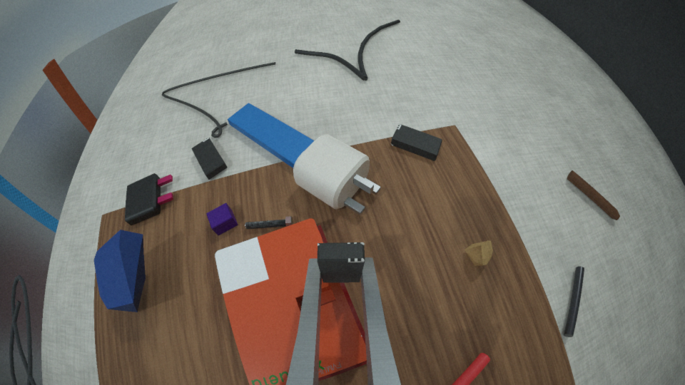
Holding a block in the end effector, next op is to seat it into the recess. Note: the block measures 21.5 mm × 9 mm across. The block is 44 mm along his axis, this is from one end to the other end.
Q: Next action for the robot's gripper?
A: Turn the block 20° anticlockwise, as seen from its tail end. Shift the block 15.5 mm to the left and 13.9 mm toward the bottom of the picture. Then guide it straight in.
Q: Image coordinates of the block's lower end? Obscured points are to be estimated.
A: (341, 275)
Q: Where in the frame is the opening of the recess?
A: (315, 299)
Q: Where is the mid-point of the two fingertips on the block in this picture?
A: (341, 263)
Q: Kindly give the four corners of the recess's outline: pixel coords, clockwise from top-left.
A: (295, 297), (330, 285), (335, 300), (300, 313)
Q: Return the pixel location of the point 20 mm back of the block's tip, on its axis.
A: (341, 266)
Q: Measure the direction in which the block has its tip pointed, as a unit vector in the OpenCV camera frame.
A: [0.00, 0.51, 0.86]
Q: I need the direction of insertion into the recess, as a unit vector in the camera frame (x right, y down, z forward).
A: [0.02, 0.50, 0.86]
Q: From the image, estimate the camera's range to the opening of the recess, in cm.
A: 17.2 cm
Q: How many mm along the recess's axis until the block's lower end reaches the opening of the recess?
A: Hard to tell when looking along the axis: roughly 0 to 10 mm. A side view would help.
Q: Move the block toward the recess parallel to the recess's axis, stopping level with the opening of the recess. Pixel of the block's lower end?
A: (341, 277)
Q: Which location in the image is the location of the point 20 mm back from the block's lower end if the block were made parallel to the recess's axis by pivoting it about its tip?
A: (340, 266)
